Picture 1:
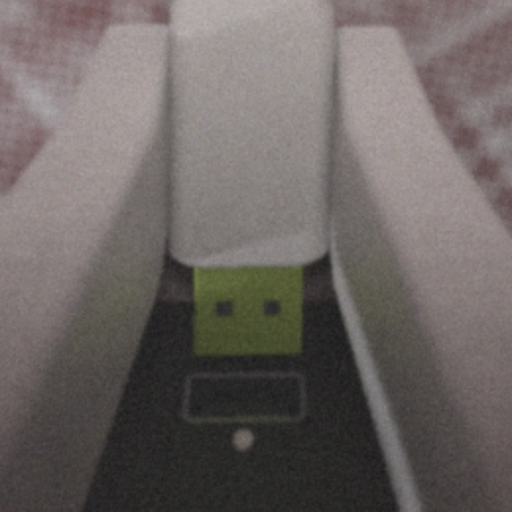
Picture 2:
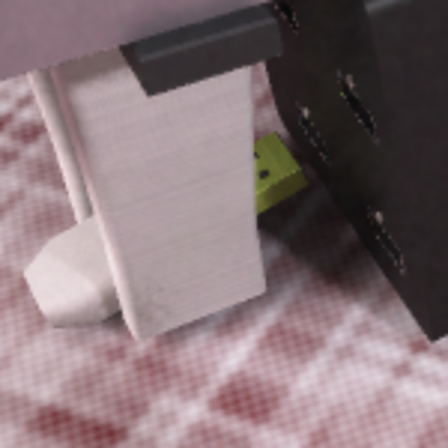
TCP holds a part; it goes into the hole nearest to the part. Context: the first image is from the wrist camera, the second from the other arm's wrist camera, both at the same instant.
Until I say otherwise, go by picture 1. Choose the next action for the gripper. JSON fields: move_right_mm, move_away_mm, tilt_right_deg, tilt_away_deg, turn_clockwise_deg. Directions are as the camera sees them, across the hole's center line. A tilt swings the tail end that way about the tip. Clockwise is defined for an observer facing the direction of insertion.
{"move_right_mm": -0.2, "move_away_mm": -3.2, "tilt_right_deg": 0, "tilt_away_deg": -10, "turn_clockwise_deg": 1}

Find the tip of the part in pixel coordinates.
(248, 342)

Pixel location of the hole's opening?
(245, 396)

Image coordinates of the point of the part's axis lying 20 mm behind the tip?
(250, 175)

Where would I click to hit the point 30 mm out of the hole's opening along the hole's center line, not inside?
(250, 169)

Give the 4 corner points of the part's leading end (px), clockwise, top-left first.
(196, 329), (299, 327), (301, 354), (193, 357)

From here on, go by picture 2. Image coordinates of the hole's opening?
(313, 134)

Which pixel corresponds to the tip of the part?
(293, 156)

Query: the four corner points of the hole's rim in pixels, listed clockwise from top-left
(297, 104), (324, 144), (329, 165), (302, 125)

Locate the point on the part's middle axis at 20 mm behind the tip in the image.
(186, 217)

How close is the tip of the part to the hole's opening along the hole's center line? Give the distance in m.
0.004 m

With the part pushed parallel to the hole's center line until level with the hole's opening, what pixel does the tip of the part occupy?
(316, 147)

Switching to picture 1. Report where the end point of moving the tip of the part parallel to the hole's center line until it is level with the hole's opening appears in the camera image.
(247, 371)
